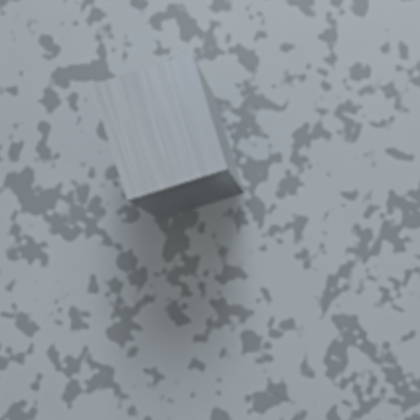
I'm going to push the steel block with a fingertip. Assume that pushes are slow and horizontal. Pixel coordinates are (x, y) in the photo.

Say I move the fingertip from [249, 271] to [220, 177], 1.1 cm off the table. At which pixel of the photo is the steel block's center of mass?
[174, 143]

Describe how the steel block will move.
It slides, and turns counterclockwise by about 10° (seen from above).
